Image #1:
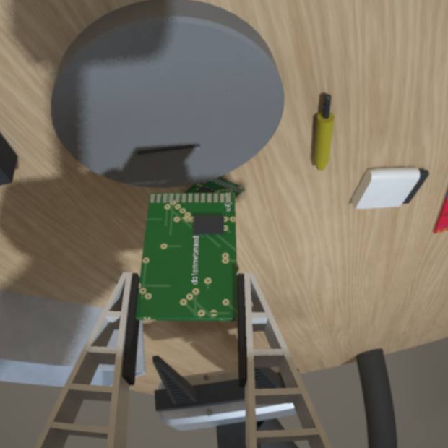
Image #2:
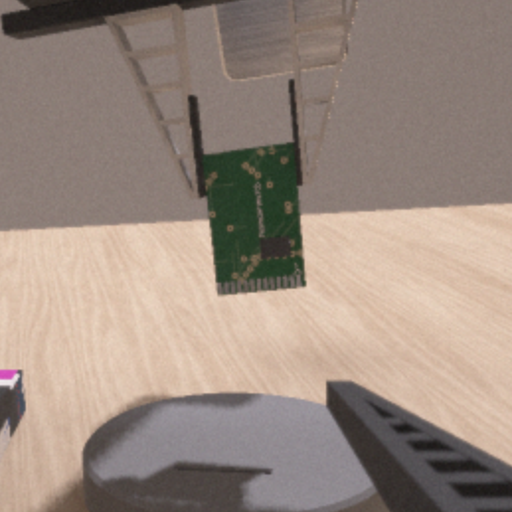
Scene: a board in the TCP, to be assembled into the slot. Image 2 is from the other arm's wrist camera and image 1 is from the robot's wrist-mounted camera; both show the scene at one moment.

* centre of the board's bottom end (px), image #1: (192, 194)
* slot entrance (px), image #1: (167, 150)
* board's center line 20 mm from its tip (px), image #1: (189, 247)
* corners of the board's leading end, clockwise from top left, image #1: (149, 193), (234, 192), (234, 195), (150, 196)
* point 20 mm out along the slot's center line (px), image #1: (170, 186)
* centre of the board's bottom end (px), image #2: (261, 291)
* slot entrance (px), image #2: (222, 469)
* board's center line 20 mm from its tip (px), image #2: (255, 225)
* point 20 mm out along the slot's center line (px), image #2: (223, 406)
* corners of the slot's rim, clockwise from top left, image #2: (176, 465), (270, 469), (270, 473), (175, 468)
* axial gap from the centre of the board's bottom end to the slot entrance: 46.5 mm
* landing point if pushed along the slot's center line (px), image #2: (259, 431)
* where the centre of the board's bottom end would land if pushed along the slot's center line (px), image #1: (182, 97)
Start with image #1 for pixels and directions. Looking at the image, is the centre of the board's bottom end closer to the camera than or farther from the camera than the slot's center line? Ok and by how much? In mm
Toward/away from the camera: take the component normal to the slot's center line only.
30.5 mm closer
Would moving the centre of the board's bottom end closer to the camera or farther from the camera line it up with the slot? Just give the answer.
farther
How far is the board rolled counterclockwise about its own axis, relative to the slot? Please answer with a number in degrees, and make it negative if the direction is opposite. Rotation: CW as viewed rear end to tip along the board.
-2
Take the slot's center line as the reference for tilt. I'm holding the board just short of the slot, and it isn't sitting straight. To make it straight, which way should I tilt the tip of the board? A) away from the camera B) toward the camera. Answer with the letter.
B
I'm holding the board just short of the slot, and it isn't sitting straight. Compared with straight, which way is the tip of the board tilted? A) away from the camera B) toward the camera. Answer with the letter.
A
